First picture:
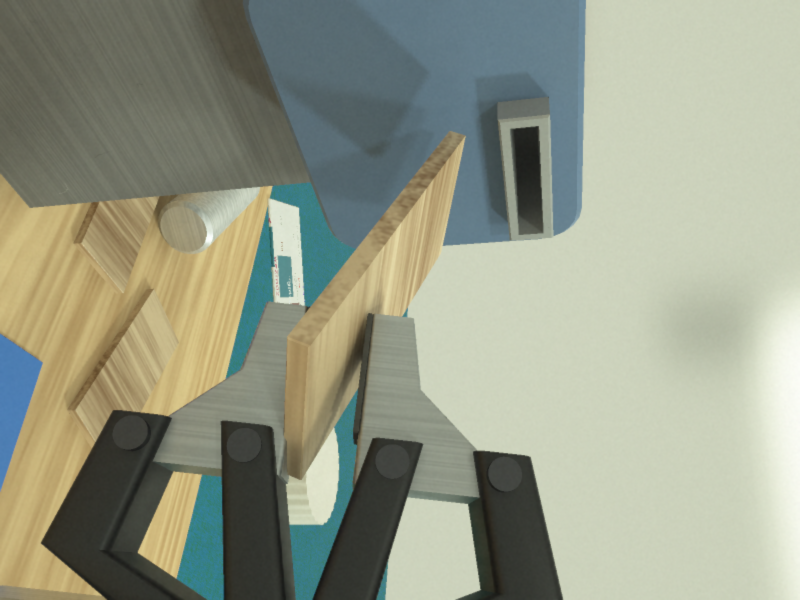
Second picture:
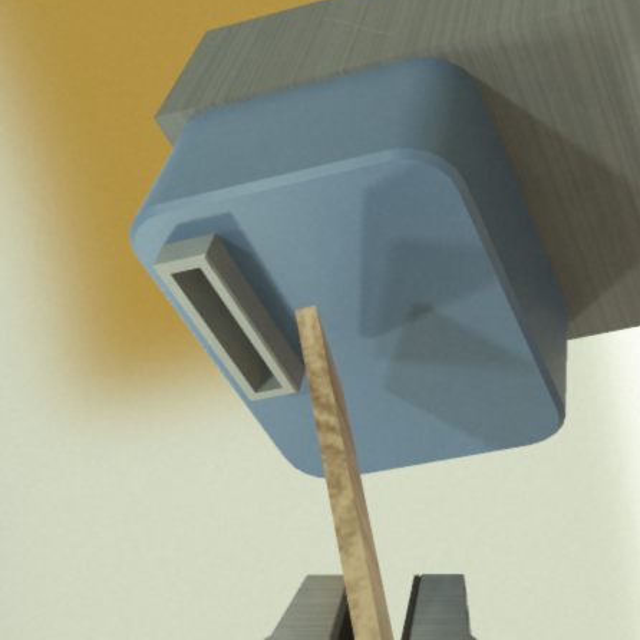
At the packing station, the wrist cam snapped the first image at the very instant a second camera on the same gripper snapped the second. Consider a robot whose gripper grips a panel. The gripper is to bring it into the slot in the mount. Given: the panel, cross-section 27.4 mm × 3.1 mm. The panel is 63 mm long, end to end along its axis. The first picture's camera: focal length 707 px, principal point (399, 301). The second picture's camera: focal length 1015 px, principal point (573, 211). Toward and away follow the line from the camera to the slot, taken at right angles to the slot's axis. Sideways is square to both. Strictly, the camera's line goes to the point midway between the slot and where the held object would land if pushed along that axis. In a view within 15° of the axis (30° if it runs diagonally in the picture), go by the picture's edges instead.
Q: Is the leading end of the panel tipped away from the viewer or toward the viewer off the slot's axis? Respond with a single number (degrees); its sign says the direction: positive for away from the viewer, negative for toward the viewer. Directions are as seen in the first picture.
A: 17

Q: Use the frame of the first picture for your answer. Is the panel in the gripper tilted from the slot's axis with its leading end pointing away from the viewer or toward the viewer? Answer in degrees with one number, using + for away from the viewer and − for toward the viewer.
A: 17

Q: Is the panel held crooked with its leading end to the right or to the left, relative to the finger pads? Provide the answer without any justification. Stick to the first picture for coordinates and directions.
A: Right

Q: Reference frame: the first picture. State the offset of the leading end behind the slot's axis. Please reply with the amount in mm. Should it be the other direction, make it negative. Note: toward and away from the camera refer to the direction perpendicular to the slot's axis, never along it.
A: -2

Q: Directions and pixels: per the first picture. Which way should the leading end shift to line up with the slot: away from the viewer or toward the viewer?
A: Away

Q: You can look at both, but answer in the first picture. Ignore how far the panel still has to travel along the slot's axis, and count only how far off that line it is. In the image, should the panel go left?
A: No

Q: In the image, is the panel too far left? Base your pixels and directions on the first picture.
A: Yes

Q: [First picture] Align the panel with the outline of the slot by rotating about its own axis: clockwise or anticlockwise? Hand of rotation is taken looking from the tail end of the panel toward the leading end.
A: Anticlockwise

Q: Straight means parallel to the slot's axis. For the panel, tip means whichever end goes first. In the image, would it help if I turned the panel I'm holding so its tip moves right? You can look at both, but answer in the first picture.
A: No
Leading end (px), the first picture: (445, 195)
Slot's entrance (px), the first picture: (528, 185)
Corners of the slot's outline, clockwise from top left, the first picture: (509, 128), (539, 125), (543, 233), (518, 235)
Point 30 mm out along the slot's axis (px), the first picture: (533, 304)
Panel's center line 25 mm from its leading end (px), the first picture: (399, 262)
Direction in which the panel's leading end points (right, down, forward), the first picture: [0.36, -0.57, 0.74]
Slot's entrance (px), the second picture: (229, 333)
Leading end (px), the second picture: (320, 352)
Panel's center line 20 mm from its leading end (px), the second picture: (341, 461)
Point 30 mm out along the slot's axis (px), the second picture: (172, 481)
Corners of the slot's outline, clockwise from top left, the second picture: (170, 273), (200, 267), (283, 387), (255, 393)
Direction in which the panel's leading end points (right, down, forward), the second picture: [-0.31, -0.75, 0.58]
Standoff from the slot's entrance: 5 mm
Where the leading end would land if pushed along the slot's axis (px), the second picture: (326, 331)
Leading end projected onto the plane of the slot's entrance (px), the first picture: (446, 178)
